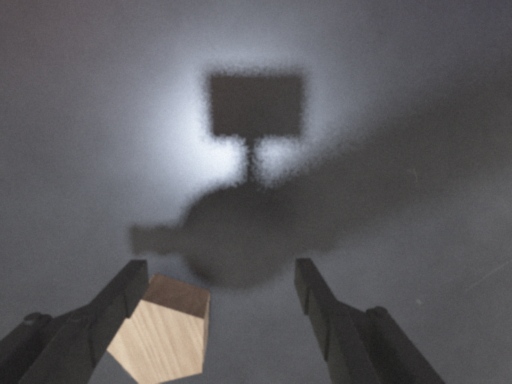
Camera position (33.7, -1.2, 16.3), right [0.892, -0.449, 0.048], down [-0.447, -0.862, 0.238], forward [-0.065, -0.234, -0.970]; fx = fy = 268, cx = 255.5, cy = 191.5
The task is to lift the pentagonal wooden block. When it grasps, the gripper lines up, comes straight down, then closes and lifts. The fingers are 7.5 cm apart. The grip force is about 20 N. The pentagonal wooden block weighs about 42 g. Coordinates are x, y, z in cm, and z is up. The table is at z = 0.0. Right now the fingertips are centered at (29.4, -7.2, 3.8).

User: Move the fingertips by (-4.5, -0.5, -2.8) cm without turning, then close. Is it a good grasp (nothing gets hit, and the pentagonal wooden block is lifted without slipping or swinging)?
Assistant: No

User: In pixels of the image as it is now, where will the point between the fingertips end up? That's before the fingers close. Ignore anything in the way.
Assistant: (166, 285)

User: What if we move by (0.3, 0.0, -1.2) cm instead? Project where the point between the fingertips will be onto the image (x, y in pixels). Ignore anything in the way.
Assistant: (229, 259)

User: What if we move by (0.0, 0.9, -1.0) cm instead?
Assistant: (215, 248)
